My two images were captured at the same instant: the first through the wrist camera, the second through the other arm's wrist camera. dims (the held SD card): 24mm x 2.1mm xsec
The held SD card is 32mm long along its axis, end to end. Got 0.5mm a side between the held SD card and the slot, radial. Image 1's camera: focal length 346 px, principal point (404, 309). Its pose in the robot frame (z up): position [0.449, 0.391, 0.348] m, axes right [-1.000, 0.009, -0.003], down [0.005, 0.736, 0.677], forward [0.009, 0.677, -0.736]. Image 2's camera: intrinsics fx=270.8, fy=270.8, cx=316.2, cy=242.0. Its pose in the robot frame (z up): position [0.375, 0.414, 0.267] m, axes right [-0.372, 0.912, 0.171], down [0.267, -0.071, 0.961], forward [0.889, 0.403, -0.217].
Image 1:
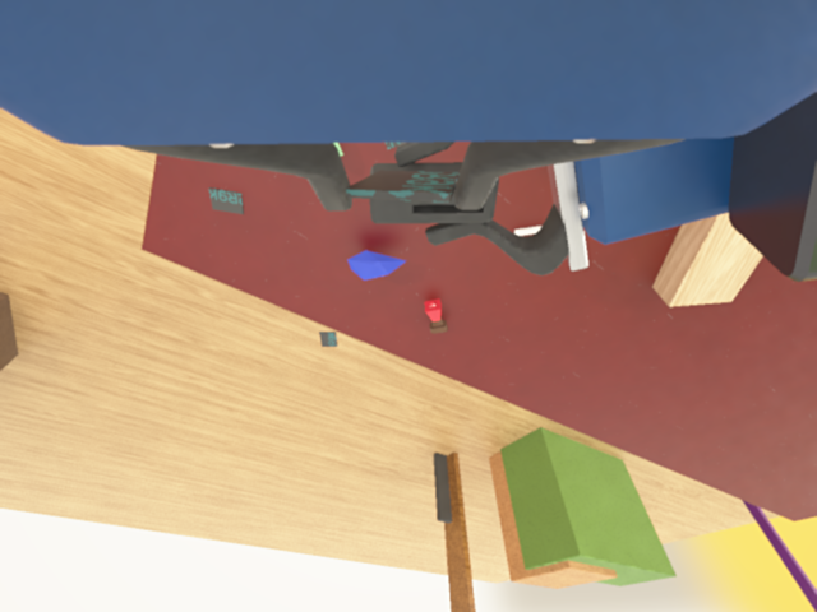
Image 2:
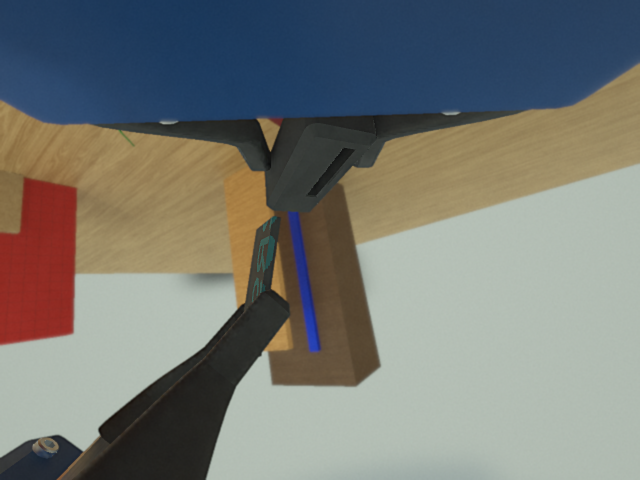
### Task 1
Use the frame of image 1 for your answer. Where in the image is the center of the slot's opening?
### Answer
(448, 209)

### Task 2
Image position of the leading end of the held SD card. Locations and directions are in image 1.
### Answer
(418, 175)

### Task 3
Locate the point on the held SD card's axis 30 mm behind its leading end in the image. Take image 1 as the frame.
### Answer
(398, 193)

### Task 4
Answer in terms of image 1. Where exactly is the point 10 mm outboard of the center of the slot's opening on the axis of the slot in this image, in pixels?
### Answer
(451, 221)

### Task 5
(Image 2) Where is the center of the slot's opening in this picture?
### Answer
(328, 176)

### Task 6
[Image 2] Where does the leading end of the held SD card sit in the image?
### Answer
(266, 223)

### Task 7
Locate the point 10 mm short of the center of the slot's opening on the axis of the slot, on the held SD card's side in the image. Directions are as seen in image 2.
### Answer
(332, 210)

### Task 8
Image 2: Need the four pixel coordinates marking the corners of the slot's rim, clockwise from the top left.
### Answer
(344, 148), (356, 150), (316, 196), (307, 195)

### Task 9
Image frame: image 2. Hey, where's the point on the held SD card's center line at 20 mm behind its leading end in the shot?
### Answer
(256, 296)

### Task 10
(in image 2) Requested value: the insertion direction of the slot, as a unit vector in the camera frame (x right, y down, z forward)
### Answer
[-0.09, -0.96, 0.26]

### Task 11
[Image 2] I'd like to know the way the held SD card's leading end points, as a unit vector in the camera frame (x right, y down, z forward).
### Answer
[0.12, -0.98, 0.14]

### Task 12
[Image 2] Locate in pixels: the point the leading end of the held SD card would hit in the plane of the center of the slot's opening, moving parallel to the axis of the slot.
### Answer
(265, 190)

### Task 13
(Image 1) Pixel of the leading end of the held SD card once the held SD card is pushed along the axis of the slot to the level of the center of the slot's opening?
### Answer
(417, 165)

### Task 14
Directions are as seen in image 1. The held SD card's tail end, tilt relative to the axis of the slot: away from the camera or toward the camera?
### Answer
Toward

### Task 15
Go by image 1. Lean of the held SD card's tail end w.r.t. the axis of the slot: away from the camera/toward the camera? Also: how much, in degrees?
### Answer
Toward, 11°

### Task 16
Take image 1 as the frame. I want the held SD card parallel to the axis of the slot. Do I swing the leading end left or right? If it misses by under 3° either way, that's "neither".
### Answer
Left

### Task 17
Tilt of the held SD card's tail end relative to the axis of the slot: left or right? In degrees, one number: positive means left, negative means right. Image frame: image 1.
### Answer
9

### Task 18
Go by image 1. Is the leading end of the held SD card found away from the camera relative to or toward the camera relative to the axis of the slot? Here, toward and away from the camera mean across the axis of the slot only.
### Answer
Toward

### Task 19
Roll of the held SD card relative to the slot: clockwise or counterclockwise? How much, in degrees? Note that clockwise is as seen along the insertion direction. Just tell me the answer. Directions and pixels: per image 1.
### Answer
0°

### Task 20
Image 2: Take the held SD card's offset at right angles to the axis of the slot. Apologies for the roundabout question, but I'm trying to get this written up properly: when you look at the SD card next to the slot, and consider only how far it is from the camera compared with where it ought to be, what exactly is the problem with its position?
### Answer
It's too far from the camera

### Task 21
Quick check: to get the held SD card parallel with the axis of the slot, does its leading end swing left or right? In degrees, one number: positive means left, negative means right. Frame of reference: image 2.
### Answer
12
